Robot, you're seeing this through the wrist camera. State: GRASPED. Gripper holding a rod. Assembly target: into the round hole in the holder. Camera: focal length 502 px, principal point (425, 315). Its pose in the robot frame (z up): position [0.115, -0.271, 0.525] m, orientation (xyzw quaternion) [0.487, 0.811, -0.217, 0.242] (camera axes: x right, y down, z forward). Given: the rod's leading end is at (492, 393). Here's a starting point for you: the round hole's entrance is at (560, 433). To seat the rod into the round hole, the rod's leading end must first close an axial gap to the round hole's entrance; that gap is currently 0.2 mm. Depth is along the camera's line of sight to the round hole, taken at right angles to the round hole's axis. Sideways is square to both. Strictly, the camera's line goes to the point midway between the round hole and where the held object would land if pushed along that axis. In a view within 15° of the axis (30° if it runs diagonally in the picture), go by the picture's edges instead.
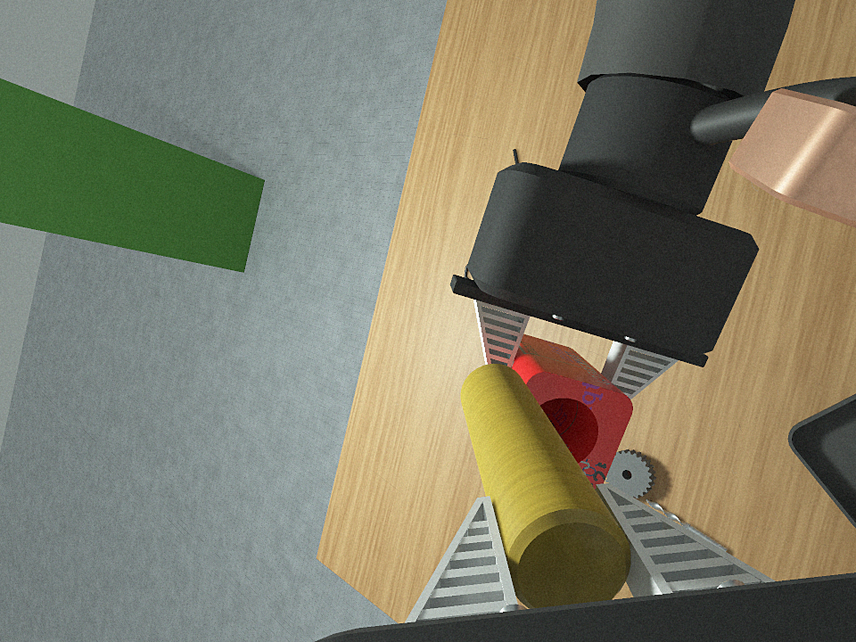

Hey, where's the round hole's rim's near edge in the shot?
(543, 403)
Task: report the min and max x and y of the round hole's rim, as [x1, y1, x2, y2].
[523, 398, 598, 468]
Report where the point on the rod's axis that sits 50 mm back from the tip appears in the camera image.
(517, 449)
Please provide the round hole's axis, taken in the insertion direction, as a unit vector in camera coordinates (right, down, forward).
[-0.03, -0.21, 0.98]
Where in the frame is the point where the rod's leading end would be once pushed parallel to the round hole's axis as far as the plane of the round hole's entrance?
(492, 393)
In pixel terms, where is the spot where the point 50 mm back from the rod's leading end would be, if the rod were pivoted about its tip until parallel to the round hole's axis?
(517, 449)
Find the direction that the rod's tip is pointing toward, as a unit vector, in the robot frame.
[0.00, -0.68, -0.73]
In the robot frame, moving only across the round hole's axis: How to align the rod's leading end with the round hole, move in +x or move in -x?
+x
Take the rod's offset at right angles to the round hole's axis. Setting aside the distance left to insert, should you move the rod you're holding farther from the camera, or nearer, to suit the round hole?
Farther
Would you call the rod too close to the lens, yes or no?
Yes
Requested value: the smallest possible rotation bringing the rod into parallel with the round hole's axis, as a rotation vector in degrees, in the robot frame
[0, 0, 0]
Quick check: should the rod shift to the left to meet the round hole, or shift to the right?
It should shift to the right.
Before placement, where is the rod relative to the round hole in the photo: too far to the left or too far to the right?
It's too far to the left.
